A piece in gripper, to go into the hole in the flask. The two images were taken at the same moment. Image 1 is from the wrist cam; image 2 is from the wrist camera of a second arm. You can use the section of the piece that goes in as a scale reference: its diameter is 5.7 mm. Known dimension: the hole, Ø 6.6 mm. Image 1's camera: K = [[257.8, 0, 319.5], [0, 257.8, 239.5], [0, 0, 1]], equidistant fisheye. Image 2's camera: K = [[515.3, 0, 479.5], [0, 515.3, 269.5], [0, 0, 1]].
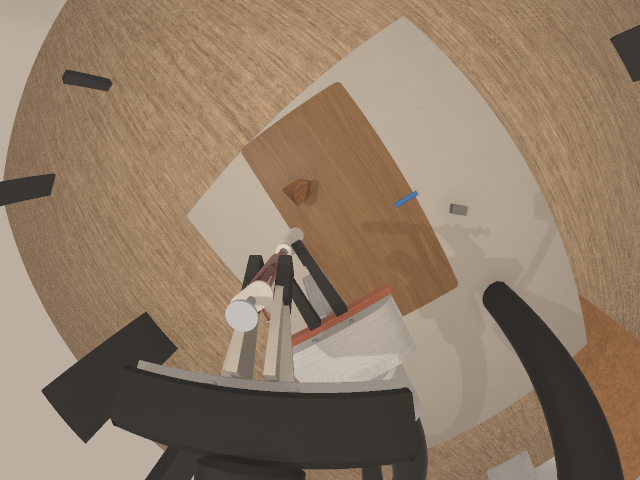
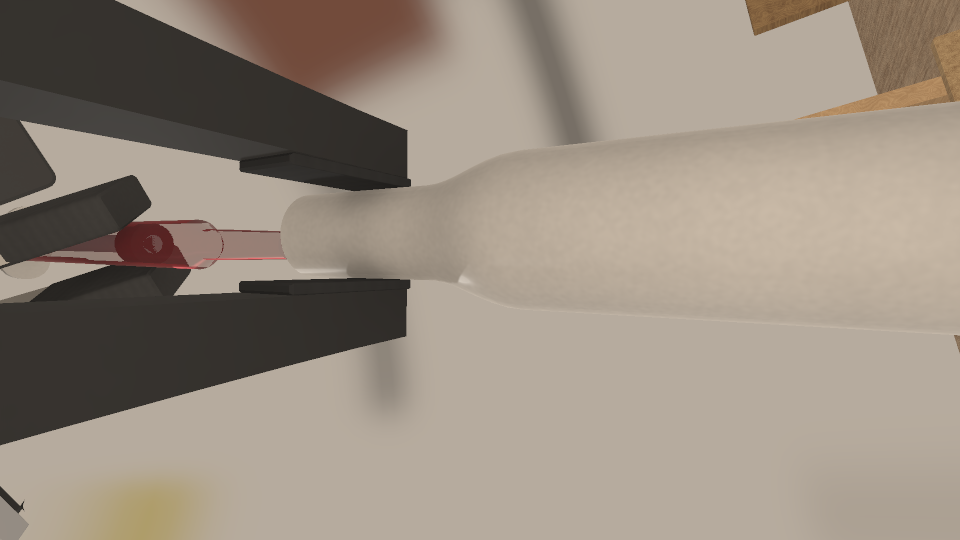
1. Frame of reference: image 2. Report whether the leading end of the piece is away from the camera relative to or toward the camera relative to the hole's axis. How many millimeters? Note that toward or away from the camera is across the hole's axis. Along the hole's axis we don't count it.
0 mm
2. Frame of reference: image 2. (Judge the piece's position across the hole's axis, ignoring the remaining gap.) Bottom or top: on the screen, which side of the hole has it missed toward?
bottom
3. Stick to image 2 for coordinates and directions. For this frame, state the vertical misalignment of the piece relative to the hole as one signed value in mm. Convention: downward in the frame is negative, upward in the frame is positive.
-1 mm
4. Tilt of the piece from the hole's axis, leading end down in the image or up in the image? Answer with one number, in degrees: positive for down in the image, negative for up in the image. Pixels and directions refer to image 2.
1
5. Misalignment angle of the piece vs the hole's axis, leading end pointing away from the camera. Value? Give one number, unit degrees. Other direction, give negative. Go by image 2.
0
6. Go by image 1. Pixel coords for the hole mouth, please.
x=283, y=252
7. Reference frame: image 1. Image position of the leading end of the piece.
x=280, y=254
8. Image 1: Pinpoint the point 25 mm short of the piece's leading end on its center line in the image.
x=276, y=261
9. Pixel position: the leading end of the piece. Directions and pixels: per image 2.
x=290, y=245
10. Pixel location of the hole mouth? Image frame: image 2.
x=314, y=236
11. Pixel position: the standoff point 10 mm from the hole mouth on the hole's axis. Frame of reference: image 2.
x=271, y=237
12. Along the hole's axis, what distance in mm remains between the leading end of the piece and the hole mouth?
6 mm
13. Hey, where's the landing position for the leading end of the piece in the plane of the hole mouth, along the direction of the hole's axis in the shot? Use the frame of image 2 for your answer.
x=315, y=245
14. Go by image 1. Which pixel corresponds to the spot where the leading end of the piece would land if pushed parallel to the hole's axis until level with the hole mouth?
x=281, y=253
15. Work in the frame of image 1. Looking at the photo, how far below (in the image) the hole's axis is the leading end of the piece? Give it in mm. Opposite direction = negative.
1
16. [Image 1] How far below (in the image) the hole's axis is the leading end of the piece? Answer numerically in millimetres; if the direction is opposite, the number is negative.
1
